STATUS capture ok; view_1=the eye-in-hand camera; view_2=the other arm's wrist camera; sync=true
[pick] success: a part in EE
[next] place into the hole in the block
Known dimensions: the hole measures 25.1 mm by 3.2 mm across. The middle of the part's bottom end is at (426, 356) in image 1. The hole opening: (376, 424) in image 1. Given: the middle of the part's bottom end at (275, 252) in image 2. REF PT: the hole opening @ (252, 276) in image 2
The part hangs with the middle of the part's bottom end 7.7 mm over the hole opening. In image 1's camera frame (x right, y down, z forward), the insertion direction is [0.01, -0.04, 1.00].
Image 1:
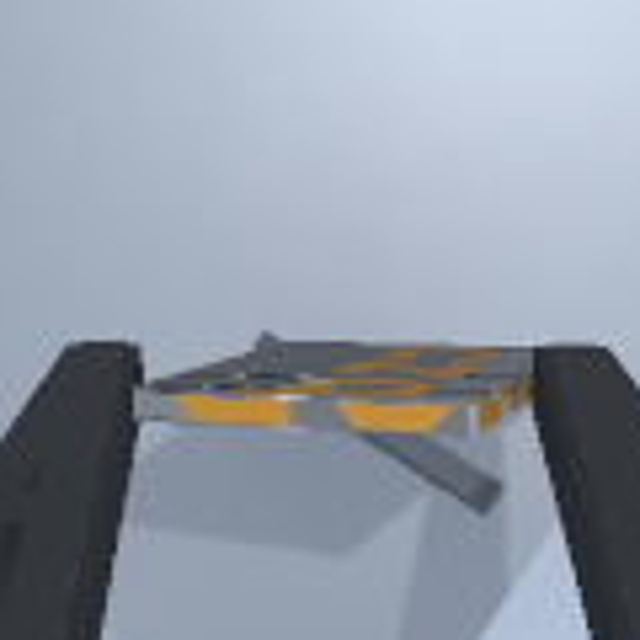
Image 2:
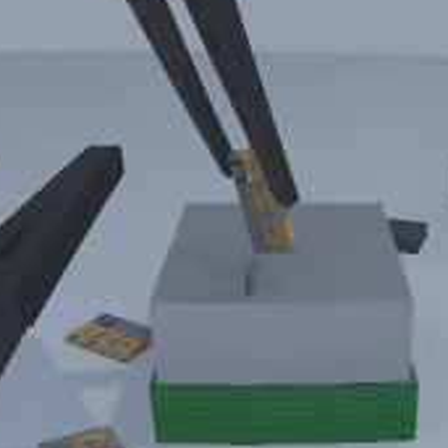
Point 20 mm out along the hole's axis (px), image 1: (387, 443)
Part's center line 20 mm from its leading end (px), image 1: (350, 388)
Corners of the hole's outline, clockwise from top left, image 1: (265, 331), (504, 486), (485, 516), (245, 361)
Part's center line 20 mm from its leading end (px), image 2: (257, 187)
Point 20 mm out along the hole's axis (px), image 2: (250, 213)
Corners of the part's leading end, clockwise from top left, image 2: (254, 253), (260, 251), (298, 251), (292, 253)
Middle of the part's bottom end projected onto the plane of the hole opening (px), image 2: (276, 275)
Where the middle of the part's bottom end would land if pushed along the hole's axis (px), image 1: (420, 354)
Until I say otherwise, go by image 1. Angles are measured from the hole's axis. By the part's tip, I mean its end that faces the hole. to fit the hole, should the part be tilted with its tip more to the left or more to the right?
left
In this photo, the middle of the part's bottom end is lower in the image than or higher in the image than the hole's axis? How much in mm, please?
6.1 mm higher
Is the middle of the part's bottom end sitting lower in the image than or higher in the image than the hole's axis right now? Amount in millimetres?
6.1 mm higher
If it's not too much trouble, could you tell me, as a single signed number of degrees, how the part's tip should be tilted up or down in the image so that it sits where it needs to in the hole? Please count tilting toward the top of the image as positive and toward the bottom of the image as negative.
-5°
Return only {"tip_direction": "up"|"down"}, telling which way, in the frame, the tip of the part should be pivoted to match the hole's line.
{"tip_direction": "down"}
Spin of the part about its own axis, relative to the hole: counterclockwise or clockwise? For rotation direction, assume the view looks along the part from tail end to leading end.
Counterclockwise
